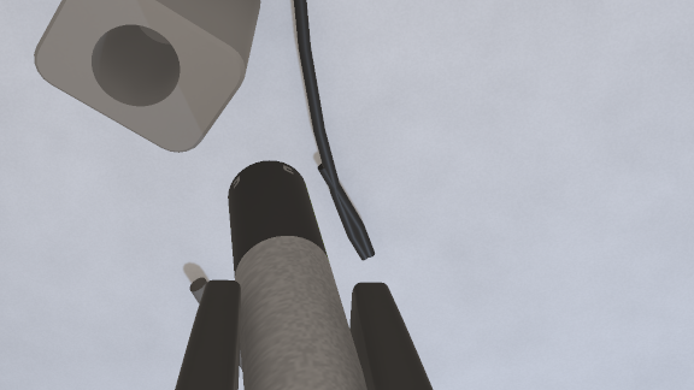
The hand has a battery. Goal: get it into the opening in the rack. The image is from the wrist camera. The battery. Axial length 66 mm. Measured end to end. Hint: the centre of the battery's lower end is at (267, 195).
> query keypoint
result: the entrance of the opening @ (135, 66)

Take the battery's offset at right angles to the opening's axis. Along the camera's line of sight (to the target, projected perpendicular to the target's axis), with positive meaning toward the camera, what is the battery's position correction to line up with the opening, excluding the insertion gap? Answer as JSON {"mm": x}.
{"mm": 17.9}
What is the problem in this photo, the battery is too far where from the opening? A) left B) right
B
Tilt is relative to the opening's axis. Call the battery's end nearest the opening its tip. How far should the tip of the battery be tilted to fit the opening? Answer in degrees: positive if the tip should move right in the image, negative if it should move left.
+7.8°
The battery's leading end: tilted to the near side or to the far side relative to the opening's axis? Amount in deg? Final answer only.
Far side, 6.4°
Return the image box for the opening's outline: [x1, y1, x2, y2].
[91, 24, 179, 106]
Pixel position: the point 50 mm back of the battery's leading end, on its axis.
(299, 361)
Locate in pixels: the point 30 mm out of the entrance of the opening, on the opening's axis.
(95, 132)
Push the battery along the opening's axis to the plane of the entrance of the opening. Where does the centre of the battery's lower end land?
(269, 175)
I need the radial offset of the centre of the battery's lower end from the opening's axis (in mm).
41.5 mm
